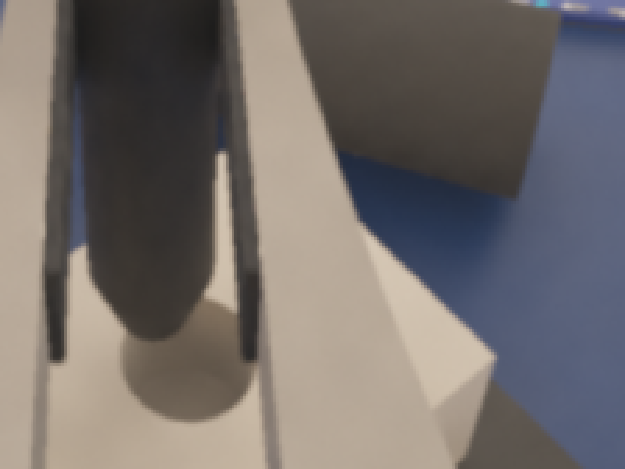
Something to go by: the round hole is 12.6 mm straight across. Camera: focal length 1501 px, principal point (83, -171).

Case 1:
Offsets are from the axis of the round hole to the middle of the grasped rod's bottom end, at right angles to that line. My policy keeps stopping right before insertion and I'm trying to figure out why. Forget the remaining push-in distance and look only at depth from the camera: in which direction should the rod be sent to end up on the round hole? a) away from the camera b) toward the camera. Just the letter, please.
b
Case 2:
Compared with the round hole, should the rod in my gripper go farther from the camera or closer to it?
It should go closer to the camera.
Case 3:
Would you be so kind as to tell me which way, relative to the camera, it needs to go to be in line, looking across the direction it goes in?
Toward the camera
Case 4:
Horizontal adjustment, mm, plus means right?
3.3 mm
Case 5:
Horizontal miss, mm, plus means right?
-3.3 mm
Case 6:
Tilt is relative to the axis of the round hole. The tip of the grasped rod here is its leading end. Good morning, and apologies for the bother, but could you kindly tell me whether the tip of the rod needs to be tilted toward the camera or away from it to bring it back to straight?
Away
